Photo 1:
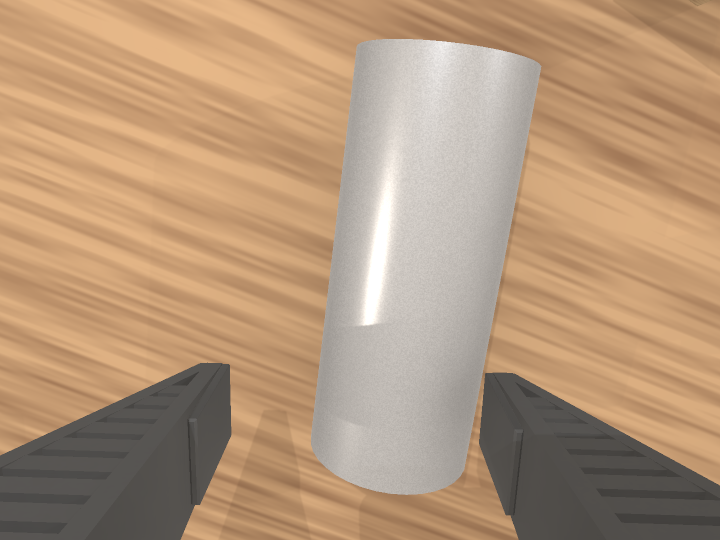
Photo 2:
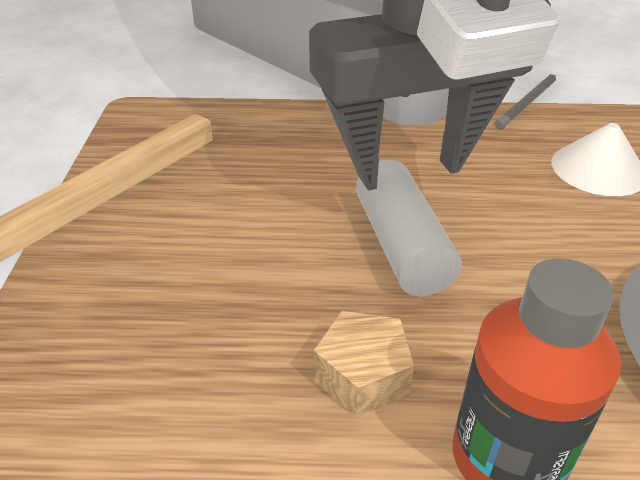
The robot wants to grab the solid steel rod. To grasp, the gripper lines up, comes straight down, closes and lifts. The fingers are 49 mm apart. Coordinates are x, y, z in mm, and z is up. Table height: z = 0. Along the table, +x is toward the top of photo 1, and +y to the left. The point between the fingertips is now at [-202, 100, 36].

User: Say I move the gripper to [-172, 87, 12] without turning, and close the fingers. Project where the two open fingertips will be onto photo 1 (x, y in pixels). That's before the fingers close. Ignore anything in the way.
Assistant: [306, 231] and [523, 238]

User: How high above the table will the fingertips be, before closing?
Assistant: 12 mm

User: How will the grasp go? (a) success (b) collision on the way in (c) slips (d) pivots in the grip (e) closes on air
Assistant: a
